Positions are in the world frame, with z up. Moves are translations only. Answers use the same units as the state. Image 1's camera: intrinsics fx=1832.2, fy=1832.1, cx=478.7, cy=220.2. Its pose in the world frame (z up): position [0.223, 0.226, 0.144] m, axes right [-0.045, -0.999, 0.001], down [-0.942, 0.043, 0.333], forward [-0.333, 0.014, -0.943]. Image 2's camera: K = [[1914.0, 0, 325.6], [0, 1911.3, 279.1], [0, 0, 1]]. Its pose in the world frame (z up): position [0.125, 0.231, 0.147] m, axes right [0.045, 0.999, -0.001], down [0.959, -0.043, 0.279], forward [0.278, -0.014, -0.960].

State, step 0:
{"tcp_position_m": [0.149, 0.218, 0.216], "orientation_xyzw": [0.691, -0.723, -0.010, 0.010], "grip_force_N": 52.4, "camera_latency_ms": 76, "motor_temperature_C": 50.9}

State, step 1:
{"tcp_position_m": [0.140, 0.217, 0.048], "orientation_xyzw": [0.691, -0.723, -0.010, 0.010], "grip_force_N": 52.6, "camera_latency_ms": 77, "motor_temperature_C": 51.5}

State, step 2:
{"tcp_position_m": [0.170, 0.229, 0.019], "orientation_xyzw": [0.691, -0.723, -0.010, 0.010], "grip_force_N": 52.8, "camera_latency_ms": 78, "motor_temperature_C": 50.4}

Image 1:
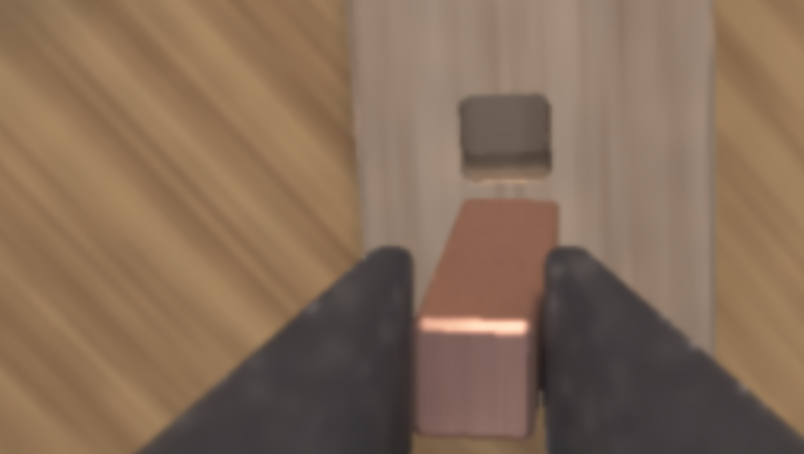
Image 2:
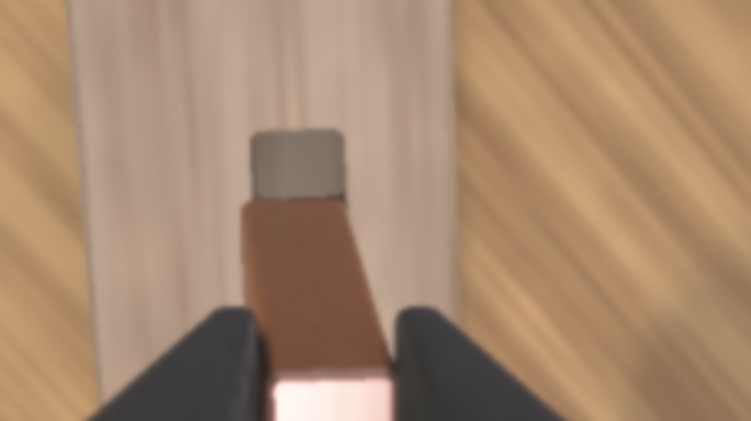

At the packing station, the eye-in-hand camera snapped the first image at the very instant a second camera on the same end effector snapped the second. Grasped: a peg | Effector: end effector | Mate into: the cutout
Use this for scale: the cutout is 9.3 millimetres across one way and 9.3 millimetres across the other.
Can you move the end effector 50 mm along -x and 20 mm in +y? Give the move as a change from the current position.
[-0.050, 0.020, 0.000]
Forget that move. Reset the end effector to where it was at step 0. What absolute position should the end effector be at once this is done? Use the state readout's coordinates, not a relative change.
[0.149, 0.218, 0.216]
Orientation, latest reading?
[0.691, -0.723, -0.010, 0.010]
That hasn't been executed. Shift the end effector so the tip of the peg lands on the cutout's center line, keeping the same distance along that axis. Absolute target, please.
[0.171, 0.229, 0.019]
